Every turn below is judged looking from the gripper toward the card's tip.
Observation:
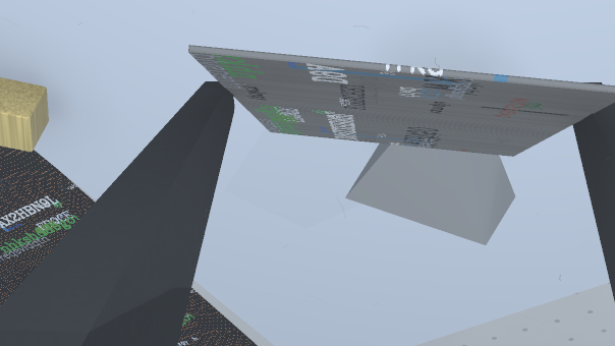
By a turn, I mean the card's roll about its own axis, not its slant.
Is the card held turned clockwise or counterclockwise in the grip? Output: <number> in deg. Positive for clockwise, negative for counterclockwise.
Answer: 5.2

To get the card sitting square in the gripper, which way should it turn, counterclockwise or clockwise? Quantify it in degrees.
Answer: Counterclockwise, 5.2°

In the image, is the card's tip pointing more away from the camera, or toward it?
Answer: Away
